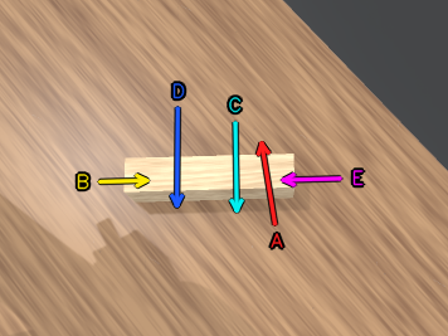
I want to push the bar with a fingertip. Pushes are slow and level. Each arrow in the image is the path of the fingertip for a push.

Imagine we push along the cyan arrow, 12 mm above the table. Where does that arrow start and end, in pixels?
From [235, 122] to [236, 210]

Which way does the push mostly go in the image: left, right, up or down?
down

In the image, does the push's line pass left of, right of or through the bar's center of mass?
Right of it

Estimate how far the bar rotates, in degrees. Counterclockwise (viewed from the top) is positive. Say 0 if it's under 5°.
-46
